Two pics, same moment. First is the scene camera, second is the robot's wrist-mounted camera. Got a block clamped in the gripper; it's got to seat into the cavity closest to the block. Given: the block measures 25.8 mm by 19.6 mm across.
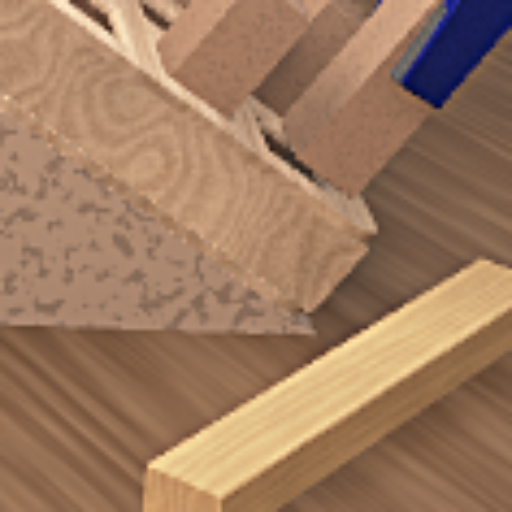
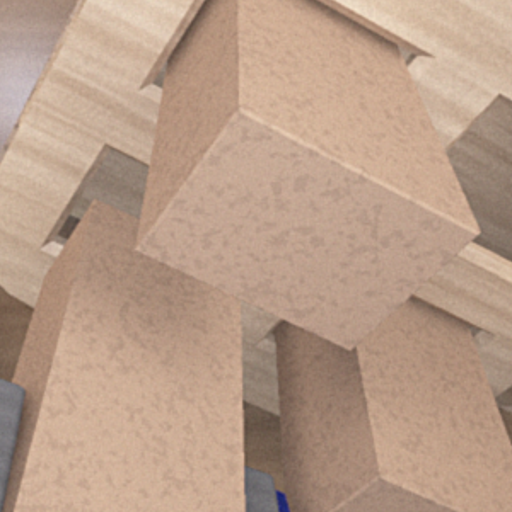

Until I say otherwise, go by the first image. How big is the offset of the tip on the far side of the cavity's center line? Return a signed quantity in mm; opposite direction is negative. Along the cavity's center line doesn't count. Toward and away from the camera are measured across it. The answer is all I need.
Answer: 2
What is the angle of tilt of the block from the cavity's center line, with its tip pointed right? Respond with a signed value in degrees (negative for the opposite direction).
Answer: 0.4
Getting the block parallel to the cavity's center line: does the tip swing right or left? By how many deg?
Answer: 0.4 degrees left
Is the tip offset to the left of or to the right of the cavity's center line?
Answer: Right
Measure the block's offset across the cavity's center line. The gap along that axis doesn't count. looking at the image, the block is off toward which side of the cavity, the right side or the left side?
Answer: the right side
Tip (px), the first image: [315, 160]
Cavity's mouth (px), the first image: [294, 152]
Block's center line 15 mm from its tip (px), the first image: [352, 118]
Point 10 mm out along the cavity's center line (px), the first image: [319, 125]
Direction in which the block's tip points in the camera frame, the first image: [-0.62, 0.75, 0.24]
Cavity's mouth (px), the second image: [157, 240]
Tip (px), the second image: [140, 270]
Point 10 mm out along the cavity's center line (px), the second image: [151, 285]
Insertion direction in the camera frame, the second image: [0.10, -0.52, 0.85]
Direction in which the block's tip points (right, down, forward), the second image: [0.10, -0.51, 0.85]
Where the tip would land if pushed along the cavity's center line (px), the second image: [141, 263]
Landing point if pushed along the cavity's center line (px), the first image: [311, 165]
